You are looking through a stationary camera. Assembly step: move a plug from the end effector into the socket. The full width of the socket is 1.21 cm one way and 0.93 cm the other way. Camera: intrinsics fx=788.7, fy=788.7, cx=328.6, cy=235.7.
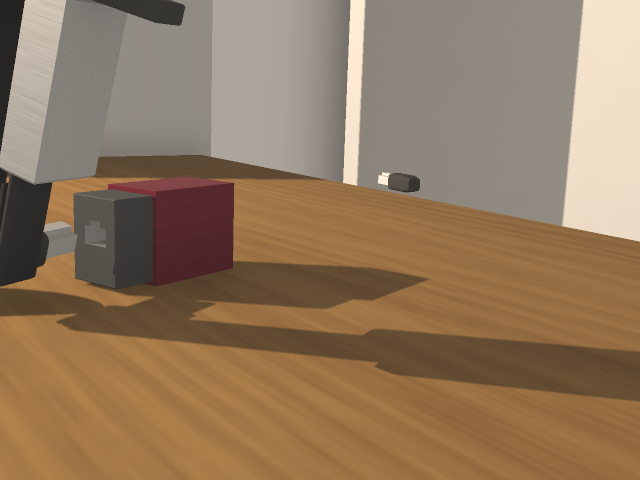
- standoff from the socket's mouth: 10 mm
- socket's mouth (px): [95, 236]
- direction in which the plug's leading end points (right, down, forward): [0.43, -0.16, 0.89]

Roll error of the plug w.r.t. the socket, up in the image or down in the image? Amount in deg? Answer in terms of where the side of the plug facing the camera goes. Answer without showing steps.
down, 16°
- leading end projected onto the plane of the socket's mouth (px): [87, 233]

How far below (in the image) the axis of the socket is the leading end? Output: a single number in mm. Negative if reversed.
-1
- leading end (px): [64, 237]

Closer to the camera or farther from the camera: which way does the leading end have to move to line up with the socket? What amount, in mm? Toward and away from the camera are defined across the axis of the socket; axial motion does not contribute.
closer, 5 mm

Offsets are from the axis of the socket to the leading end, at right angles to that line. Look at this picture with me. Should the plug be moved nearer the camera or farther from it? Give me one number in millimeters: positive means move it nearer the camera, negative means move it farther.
+5 mm
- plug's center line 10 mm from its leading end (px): [44, 241]

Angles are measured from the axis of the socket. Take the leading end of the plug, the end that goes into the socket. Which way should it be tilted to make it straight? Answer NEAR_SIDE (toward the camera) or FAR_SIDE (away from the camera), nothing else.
NEAR_SIDE

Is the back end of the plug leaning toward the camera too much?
Yes
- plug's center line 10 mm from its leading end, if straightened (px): [40, 241]
